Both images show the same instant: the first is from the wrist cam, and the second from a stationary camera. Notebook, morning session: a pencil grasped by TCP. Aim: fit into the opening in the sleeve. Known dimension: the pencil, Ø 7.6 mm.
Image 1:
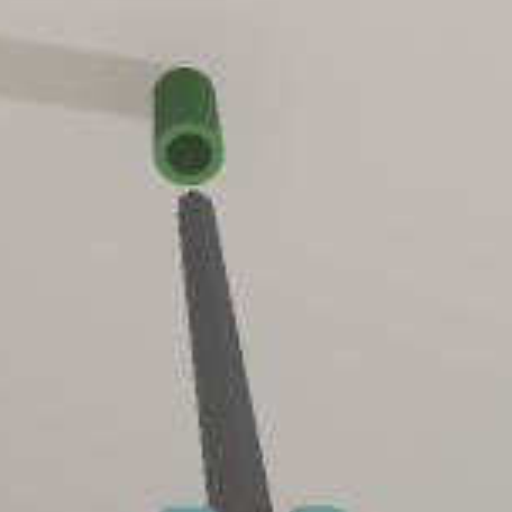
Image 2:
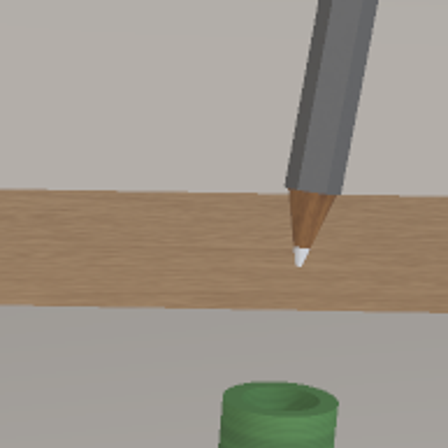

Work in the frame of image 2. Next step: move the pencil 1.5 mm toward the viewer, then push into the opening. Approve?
Not yet. Swing the pencil's rear end 5 deg to the left and 9 deg toward the viewer, pivoting on its leading end. Then make that move, and push it straight in.
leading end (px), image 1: (192, 190)
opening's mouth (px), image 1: (188, 154)
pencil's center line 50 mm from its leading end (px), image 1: (208, 297)
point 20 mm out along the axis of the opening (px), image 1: (192, 201)
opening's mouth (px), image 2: (280, 398)
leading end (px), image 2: (298, 266)
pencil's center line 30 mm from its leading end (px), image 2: (341, 38)
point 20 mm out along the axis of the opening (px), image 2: (294, 257)
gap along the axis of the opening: 18.5 mm
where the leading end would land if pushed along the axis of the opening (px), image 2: (285, 395)
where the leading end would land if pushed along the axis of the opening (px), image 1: (188, 148)
